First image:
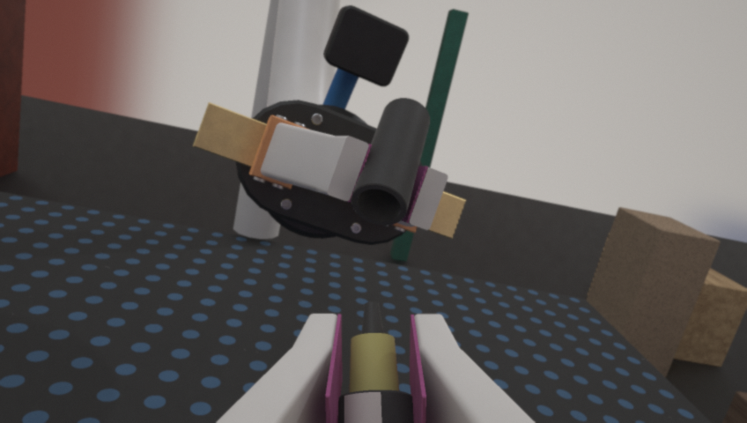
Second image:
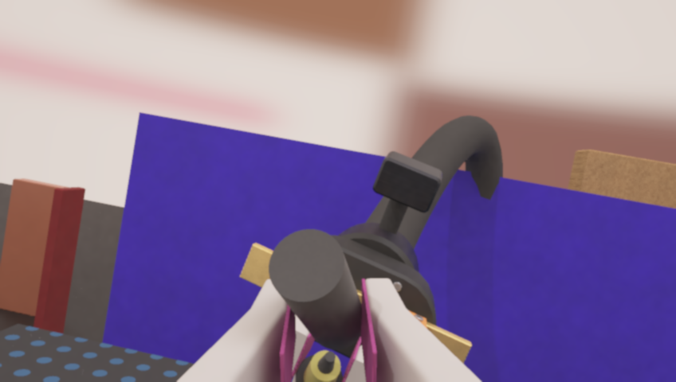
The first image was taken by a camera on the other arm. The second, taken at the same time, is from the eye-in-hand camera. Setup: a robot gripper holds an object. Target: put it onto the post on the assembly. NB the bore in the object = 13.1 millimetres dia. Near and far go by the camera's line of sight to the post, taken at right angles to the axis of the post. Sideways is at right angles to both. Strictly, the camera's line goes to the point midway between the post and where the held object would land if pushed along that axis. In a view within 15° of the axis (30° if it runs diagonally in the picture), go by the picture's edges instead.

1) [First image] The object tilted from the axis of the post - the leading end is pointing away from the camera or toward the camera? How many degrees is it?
Toward, 16°
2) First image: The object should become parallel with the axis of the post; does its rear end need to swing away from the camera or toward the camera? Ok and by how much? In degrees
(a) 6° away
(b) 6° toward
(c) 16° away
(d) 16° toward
d
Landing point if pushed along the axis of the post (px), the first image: (382, 306)
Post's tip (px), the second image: (330, 356)
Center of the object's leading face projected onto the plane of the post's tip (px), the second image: (320, 357)
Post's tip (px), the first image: (371, 304)
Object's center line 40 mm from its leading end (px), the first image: (403, 126)
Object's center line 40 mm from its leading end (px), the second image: (310, 271)
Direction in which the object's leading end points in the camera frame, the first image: [-0.23, 0.68, -0.69]
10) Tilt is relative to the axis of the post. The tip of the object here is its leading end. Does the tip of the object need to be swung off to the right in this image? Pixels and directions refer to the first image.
Yes.
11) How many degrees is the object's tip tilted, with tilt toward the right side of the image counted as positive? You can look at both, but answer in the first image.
-14°
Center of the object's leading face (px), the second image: (337, 320)
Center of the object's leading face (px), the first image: (378, 205)
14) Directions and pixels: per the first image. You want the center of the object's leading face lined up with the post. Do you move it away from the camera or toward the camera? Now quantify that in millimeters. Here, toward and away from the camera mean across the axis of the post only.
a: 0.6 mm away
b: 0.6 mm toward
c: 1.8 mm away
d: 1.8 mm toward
d
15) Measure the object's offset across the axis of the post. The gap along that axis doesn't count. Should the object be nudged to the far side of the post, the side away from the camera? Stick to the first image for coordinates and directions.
No
